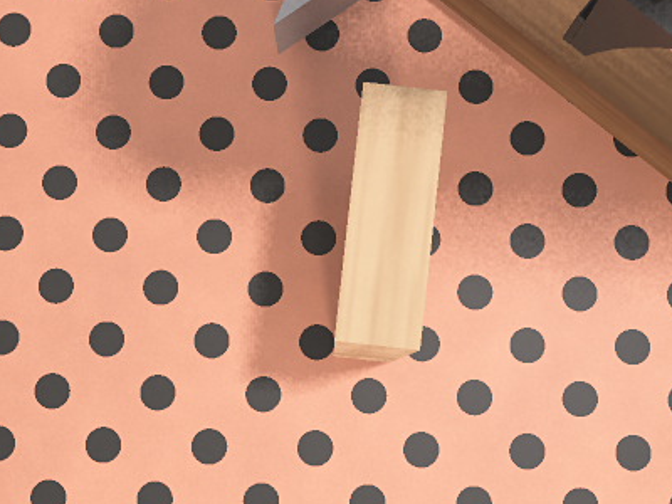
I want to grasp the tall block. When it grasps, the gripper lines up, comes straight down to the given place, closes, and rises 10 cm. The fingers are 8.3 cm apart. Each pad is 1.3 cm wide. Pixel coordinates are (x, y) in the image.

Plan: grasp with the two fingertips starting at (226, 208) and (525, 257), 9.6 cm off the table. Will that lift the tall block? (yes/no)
yes
